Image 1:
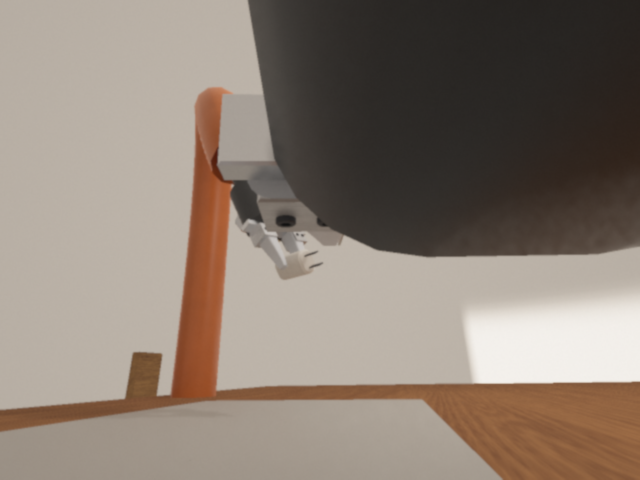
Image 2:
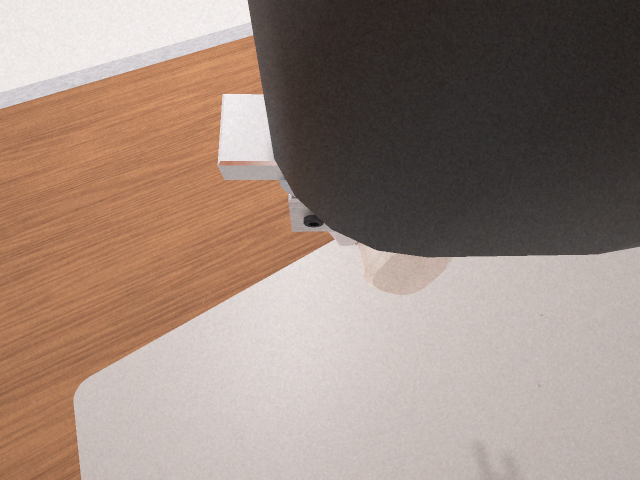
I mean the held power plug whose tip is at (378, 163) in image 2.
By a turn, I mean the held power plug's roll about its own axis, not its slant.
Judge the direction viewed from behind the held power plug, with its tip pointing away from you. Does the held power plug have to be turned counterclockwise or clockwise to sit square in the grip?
Counterclockwise
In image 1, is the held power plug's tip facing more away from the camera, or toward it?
Toward
